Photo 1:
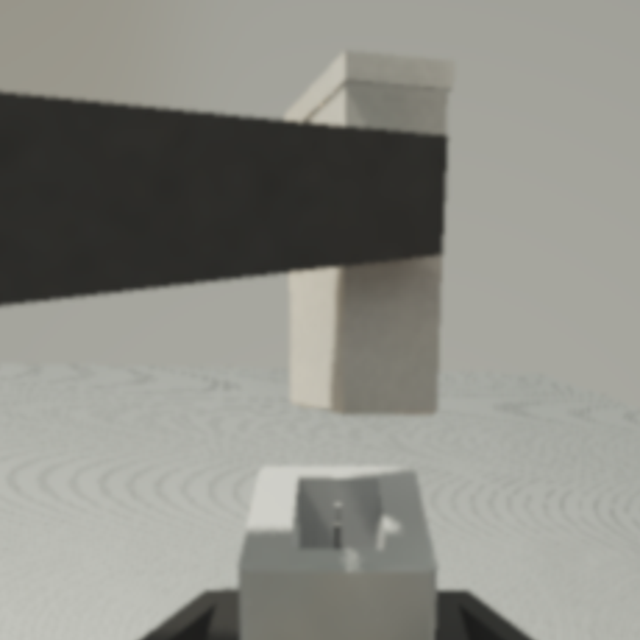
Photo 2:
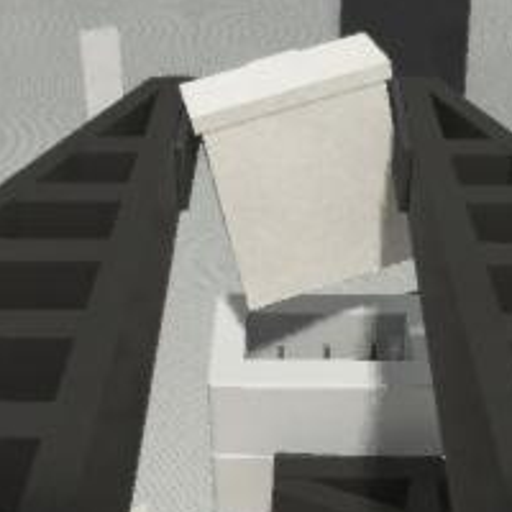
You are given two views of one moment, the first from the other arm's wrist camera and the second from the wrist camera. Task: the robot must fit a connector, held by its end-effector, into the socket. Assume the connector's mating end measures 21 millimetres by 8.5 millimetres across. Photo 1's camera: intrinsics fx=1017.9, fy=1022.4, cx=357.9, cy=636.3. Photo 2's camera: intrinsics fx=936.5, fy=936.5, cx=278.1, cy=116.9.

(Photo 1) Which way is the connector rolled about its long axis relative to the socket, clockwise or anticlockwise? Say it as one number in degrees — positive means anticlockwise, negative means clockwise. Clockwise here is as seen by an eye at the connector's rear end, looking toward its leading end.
15
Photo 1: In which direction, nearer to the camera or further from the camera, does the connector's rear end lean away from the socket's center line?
Further
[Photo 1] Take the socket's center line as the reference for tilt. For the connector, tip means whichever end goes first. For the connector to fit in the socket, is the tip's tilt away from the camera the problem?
No
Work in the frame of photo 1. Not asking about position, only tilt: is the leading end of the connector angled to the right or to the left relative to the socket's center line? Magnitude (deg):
0°
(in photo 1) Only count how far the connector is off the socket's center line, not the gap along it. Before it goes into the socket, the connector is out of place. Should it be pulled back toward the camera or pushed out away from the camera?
Pulled back
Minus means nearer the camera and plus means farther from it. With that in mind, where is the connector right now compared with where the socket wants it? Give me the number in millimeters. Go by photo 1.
+0.7 mm
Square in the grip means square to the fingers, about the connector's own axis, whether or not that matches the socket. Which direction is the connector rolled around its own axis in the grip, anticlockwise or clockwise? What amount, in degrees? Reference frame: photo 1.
15° anticlockwise
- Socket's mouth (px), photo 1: (337, 509)
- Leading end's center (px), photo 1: (357, 409)
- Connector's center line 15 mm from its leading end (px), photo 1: (359, 240)
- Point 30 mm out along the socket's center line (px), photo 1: (338, 175)
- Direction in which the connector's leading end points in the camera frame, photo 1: [-0.01, 0.97, 0.26]
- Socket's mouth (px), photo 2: (327, 335)
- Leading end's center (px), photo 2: (323, 266)
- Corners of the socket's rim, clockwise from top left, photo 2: (246, 312), (406, 314), (413, 360), (243, 359)
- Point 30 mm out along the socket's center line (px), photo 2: (333, 134)
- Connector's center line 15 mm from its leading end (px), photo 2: (301, 166)
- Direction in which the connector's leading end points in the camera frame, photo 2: [0.19, 0.86, 0.47]
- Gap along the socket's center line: 9.8 mm
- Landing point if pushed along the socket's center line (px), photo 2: (321, 326)
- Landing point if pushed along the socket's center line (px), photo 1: (356, 507)
